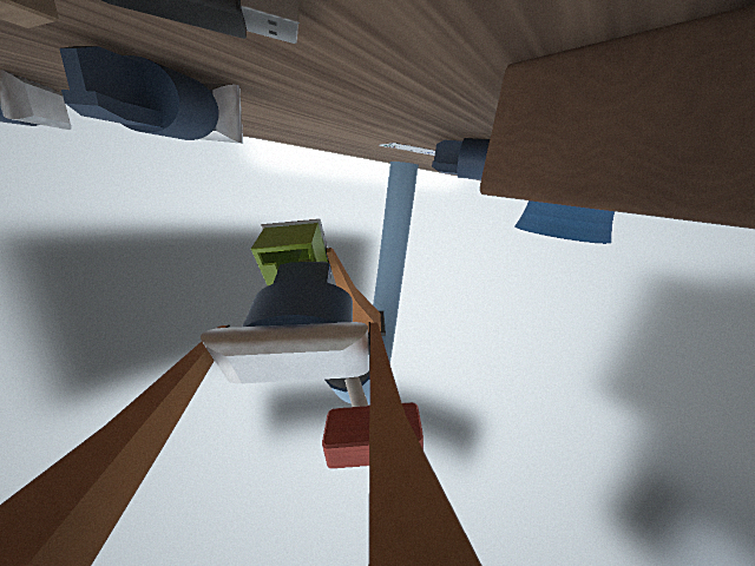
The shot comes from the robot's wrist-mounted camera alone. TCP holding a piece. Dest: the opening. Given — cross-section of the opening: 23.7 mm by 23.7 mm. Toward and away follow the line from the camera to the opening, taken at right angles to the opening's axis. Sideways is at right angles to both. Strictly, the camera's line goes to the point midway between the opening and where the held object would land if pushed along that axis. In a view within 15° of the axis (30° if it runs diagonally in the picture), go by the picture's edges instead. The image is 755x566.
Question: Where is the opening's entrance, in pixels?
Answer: [290, 270]
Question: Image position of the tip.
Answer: [310, 275]
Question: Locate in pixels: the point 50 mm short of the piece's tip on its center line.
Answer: [292, 356]
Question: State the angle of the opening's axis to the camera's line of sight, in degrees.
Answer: 39°
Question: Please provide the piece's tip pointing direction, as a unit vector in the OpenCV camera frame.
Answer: [-0.07, -0.64, 0.77]
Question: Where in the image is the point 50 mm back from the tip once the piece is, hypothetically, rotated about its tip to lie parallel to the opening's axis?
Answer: [289, 355]
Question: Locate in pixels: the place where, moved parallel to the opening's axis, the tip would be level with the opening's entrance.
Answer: [311, 272]
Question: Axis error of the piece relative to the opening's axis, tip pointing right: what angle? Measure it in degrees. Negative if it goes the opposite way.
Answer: -1
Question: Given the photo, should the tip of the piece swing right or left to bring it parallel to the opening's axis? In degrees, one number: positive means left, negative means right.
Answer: -1
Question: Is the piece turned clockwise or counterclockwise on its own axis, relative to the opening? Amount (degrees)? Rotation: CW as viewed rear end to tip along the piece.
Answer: Clockwise, 5°
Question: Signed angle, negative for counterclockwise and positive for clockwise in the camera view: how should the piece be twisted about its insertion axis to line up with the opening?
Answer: -5°
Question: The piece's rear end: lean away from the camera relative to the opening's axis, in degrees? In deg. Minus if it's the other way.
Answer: 1
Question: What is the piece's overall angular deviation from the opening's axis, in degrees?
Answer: 2°
